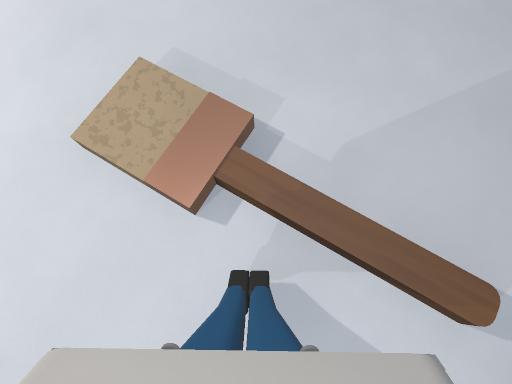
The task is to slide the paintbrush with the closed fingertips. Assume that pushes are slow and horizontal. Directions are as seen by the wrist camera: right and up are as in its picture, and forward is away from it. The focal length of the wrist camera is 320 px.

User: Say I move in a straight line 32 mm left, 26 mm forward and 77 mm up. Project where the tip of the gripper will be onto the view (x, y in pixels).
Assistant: (188, 115)

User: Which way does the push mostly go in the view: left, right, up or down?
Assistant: up

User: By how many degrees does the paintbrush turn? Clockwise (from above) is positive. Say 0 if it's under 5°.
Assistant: 12
